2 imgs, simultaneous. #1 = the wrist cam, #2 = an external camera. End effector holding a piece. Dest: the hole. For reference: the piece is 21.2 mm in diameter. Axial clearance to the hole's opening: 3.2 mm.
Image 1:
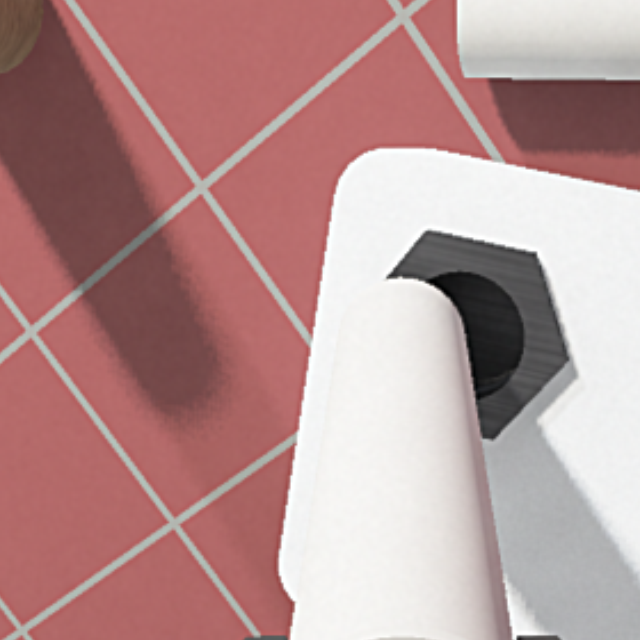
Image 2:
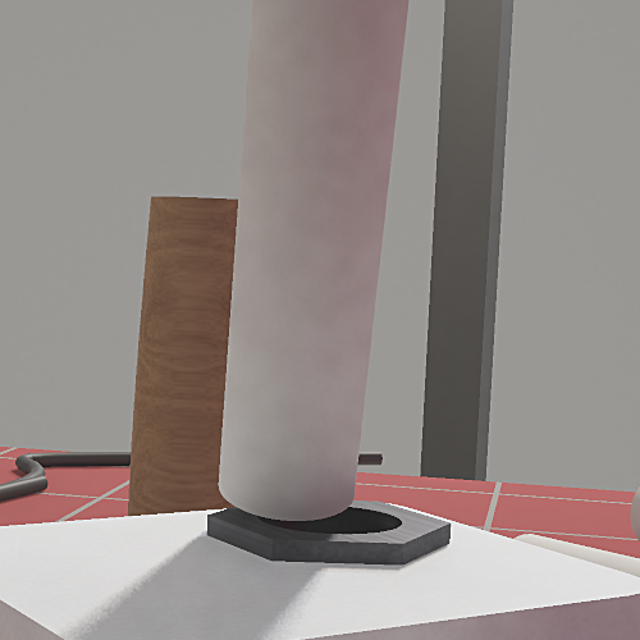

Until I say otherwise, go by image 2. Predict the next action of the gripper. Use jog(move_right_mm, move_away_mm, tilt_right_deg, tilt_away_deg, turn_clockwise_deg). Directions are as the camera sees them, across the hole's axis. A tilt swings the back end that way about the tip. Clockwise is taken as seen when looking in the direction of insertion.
jog(6.8, -6.4, -3, 16, 0)
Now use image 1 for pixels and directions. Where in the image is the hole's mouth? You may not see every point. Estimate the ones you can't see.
(459, 337)
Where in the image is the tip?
(401, 340)
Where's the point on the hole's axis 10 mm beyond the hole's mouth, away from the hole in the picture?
(448, 347)
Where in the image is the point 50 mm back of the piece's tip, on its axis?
(401, 467)
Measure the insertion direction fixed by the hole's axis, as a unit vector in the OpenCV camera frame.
[0.23, -0.31, 0.92]
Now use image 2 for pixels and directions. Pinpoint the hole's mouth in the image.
(329, 518)
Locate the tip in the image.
(286, 488)
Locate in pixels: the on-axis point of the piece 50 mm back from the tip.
(314, 175)
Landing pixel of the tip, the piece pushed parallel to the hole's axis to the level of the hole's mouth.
(285, 508)
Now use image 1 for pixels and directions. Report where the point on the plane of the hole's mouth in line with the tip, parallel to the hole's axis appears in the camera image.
(405, 337)
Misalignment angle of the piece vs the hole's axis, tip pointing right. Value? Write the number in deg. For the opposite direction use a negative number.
-13
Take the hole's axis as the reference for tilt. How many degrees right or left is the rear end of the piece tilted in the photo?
13° right.
